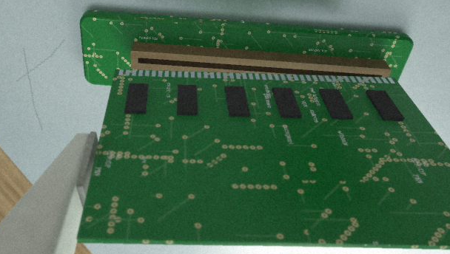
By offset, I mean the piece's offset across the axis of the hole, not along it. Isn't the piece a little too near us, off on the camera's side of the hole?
Yes

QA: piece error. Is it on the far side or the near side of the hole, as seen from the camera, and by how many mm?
Near side, 9.3 mm

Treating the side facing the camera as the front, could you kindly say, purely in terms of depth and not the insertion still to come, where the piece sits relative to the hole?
In front of it

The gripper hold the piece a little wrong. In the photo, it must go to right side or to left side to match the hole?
Right side

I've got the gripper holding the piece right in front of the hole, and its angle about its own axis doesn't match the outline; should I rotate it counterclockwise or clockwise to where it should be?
Rotate it 2° clockwise.

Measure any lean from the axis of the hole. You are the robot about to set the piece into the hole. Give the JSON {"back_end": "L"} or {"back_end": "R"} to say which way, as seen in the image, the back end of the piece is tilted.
{"back_end": "R"}

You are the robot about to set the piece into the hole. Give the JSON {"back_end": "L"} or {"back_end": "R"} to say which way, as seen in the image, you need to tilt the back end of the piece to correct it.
{"back_end": "L"}
